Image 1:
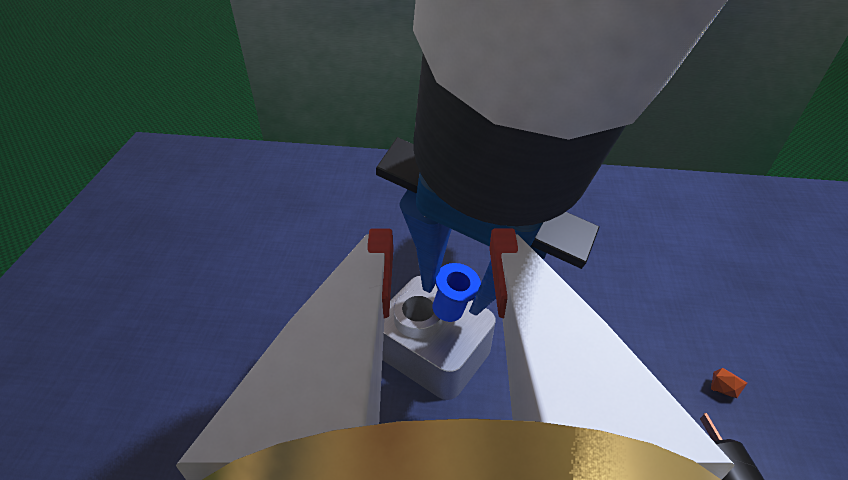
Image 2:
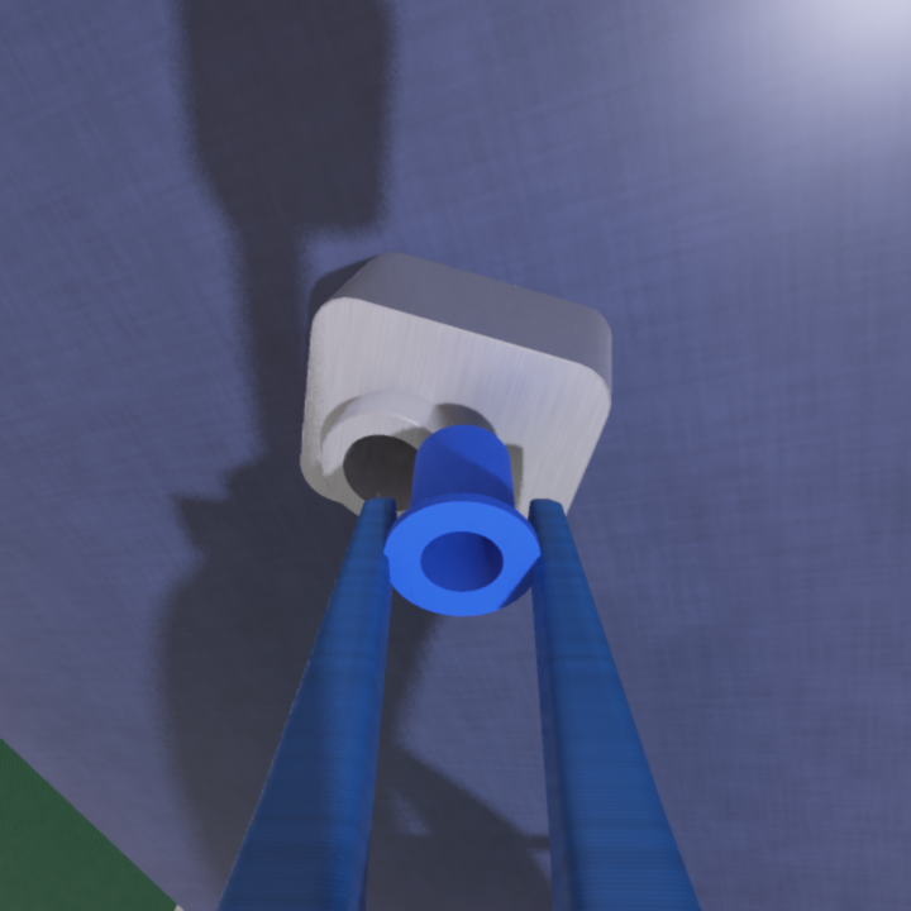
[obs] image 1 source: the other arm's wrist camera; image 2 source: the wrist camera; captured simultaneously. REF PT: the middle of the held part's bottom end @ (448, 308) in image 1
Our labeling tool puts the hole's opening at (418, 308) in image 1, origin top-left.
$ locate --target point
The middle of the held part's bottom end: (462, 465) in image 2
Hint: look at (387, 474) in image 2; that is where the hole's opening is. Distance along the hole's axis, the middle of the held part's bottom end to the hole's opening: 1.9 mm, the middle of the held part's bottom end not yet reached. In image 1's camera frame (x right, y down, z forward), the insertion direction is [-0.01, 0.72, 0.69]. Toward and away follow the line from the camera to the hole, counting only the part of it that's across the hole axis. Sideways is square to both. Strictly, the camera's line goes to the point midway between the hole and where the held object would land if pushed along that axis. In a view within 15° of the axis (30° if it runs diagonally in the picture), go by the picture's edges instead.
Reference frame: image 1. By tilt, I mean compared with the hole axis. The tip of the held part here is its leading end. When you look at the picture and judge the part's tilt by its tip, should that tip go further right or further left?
The tip should go further right.
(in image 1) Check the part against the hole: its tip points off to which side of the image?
Left
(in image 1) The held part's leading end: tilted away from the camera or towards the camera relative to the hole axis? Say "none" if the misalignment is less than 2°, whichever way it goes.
away
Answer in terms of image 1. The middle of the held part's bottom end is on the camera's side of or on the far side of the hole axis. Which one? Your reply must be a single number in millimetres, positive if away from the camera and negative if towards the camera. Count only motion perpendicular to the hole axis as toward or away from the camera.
-0.5
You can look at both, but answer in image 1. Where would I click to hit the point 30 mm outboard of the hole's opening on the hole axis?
(418, 273)
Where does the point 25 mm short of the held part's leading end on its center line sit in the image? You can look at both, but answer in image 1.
(457, 283)
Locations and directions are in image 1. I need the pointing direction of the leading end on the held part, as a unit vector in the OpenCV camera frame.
[-0.18, 0.64, 0.74]
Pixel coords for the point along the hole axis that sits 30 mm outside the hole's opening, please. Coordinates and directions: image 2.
(334, 576)
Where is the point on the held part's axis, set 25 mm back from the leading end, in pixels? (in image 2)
(462, 555)
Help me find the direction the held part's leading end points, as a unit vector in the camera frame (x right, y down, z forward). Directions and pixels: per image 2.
[0.01, -0.57, 0.82]
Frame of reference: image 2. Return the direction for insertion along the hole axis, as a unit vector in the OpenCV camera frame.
[0.21, -0.55, 0.81]
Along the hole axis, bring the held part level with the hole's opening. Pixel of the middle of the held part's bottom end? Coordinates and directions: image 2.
(464, 459)
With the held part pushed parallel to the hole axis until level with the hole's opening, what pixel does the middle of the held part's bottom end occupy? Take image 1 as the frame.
(447, 310)
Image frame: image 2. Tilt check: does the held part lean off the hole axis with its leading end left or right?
left
